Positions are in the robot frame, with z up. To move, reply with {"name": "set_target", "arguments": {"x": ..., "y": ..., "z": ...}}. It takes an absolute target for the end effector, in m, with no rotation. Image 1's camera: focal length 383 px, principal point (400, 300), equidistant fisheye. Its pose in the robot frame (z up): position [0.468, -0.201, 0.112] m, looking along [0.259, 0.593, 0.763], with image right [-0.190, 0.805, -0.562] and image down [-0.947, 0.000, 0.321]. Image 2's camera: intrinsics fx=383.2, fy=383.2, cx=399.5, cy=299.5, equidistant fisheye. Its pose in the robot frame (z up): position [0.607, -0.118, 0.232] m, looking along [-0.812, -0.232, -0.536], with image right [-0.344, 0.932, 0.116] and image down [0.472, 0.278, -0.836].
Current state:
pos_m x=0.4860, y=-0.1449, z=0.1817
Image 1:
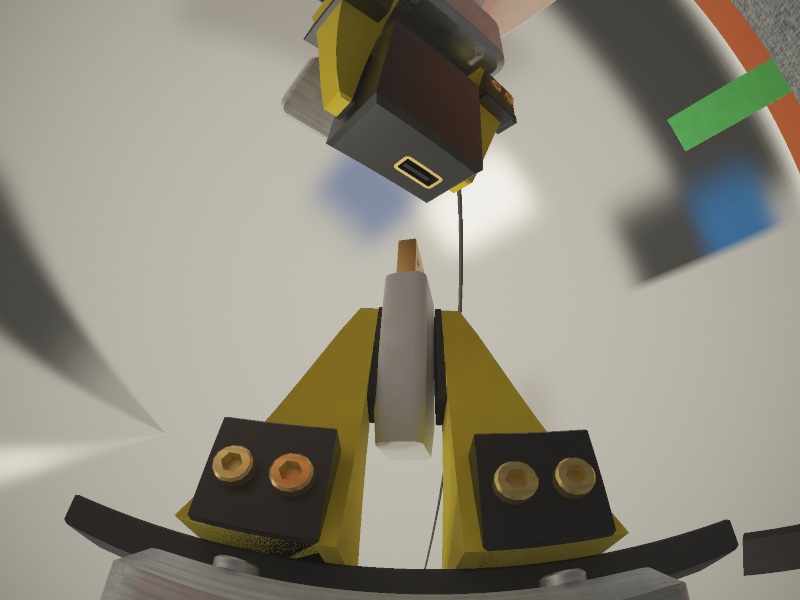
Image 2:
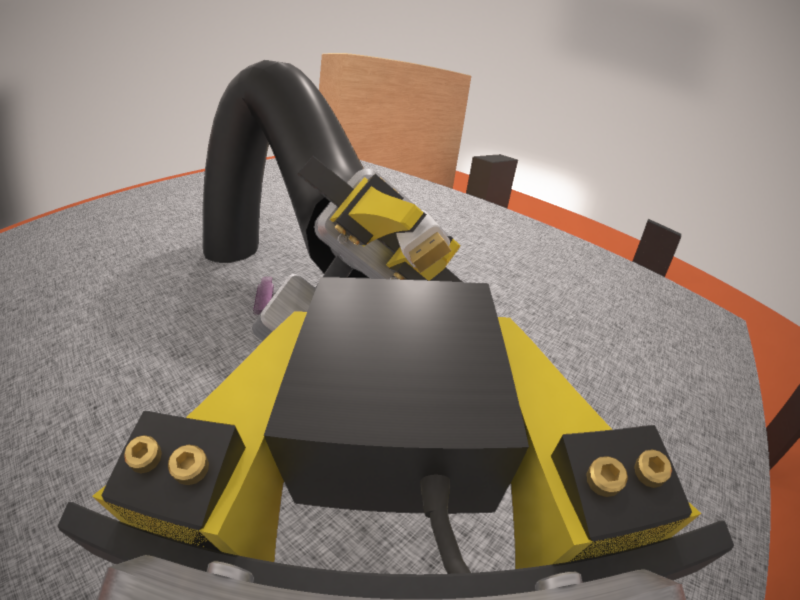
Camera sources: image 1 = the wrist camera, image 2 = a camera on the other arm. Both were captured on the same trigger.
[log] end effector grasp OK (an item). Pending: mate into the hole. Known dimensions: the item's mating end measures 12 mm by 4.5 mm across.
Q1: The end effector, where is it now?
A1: x=0.4860, y=-0.1449, z=0.1817

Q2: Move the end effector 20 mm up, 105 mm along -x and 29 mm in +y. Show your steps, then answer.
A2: Now at x=0.4860, y=-0.1449, z=0.1817
Move by x=-0.1050, y=0.0290, z=0.0200
x: 0.4860 - 0.1050 = 0.3810
y: -0.1449 + 0.0290 = -0.1159
z: 0.1817 + 0.0200 = 0.2017
Answer: {"name": "set_target", "arguments": {"x": 0.3810, "y": -0.1159, "z": 0.2017}}

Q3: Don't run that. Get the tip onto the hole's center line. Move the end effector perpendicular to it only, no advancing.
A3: {"name": "set_target", "arguments": {"x": 0.4863, "y": -0.1461, "z": 0.1805}}
